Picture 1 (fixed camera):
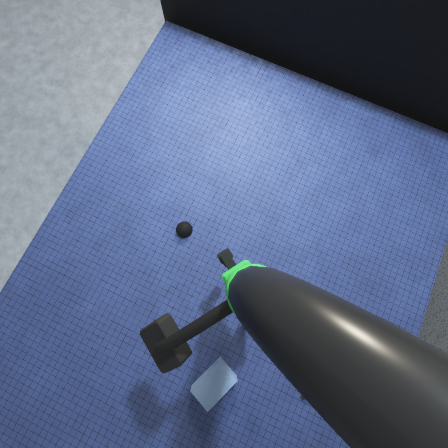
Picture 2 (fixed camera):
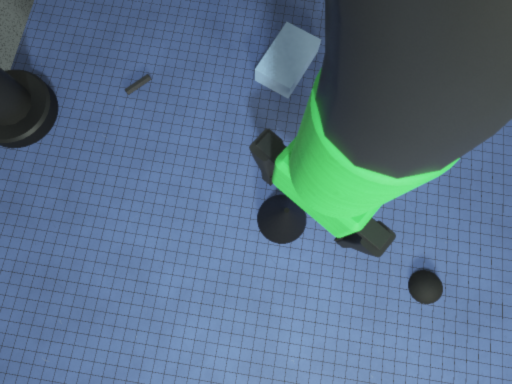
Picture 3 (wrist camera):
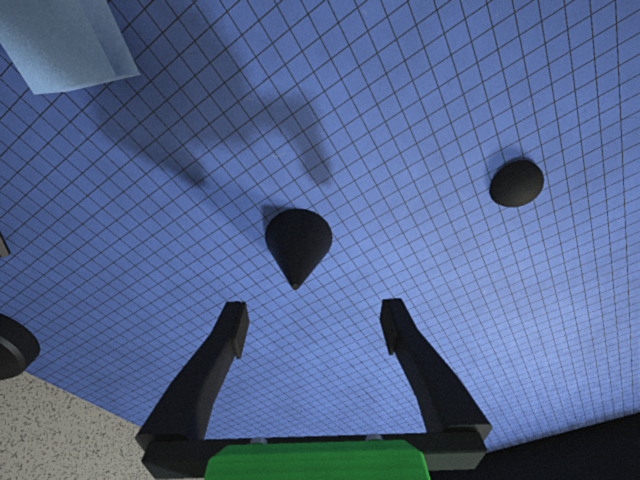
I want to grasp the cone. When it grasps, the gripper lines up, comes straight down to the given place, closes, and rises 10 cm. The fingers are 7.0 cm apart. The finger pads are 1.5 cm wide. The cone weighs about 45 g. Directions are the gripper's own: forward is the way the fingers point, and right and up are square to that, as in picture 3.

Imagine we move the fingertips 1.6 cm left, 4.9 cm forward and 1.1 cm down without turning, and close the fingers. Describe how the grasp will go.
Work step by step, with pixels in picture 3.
Open fingertips: [241, 270] and [341, 269]
Their height above the table: 3.8 cm
Way in: clear.
The fingers overlap it by 2.0 cm from their tips.
Width at the pads: 2.1 cm
Once gripped, the pads press on it about 25° from head-on.
Weight: about 45 g
Center of mass: [298, 250], 0.2 cm horizontally from the middle of where it's gripped
The pads can hold that.
Answer: It's held firmly, and lifts cleanly.

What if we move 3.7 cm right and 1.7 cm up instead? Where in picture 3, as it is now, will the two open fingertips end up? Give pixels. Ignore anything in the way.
[318, 285] and [457, 283]

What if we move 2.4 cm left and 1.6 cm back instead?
[189, 338] and [337, 335]

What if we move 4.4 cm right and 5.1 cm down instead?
[330, 368] and [440, 365]
